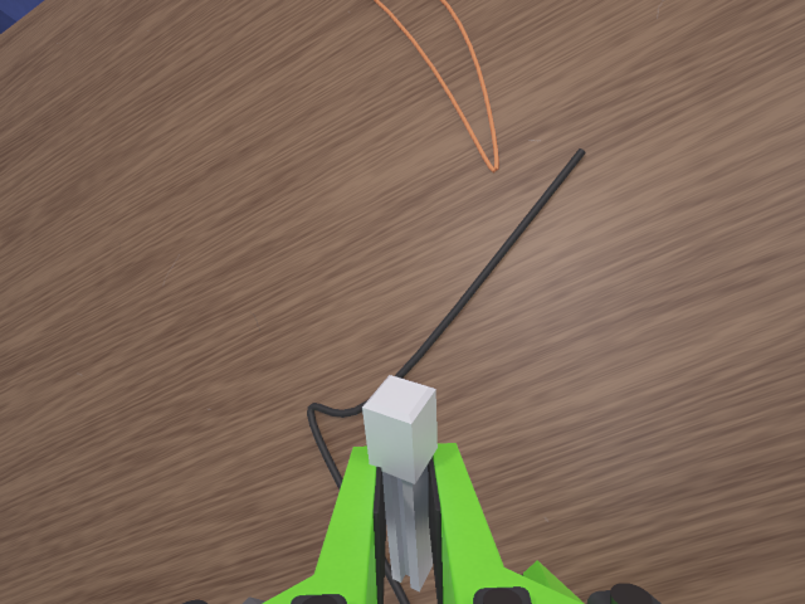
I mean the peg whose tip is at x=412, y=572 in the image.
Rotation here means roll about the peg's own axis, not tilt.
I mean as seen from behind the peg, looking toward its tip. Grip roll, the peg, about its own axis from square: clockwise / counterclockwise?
clockwise

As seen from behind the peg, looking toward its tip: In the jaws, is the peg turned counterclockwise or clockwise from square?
clockwise

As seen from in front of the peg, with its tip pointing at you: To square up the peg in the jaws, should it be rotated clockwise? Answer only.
yes

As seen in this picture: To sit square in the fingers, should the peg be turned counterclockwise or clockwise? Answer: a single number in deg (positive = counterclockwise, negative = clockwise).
29
